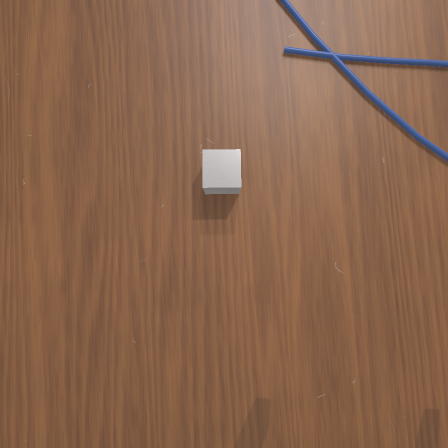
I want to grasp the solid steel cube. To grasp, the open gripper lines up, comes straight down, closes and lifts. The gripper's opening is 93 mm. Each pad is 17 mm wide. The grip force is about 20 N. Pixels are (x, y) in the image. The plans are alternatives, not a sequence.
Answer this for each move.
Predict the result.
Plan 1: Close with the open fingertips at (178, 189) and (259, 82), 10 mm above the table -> A finger catches its edge, and pushes it aside.
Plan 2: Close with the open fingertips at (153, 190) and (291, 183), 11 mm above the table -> It's held firmly, and lifts cleanly.
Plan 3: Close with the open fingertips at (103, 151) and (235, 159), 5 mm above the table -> A finger hits the solid steel cube on the way in.
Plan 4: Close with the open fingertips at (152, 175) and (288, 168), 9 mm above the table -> It's held firmly, and lifts cleanly.
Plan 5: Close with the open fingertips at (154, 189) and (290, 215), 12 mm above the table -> It slips out as the fingers close.
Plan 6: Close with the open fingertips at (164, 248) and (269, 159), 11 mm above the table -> It slips out as the fingers close.
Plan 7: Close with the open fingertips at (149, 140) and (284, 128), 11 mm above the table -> The fingers miss it, and close on air.
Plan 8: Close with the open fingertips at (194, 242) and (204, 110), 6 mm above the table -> It's held firmly, and lifts cleanly.
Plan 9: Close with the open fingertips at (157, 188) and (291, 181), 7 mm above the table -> It's held firmly, and lifts cleanly.
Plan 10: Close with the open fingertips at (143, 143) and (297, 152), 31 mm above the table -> The fingers miss it, and close on air.
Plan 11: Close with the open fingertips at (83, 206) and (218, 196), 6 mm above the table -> A finger hits the solid steel cube on the way in.
